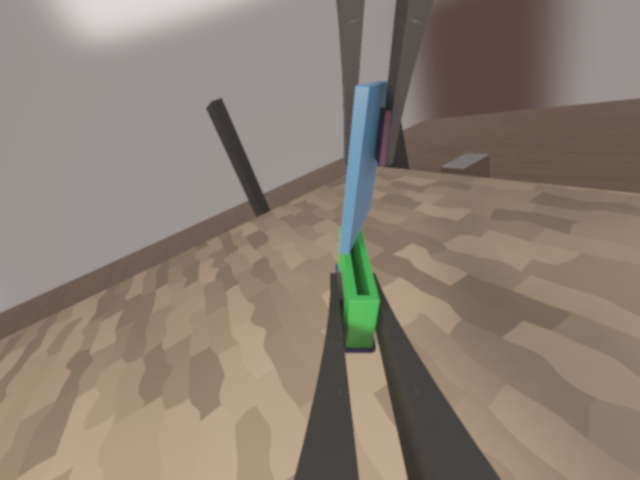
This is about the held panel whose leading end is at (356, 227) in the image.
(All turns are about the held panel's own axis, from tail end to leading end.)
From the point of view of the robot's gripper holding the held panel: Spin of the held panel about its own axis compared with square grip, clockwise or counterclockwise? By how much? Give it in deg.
Clockwise, 19.7°
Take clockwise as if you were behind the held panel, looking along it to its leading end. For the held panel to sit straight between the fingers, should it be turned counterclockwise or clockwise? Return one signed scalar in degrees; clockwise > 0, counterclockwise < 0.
-19.7
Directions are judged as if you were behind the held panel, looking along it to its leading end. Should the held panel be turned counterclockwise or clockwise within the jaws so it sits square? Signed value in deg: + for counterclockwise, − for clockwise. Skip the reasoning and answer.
19.7
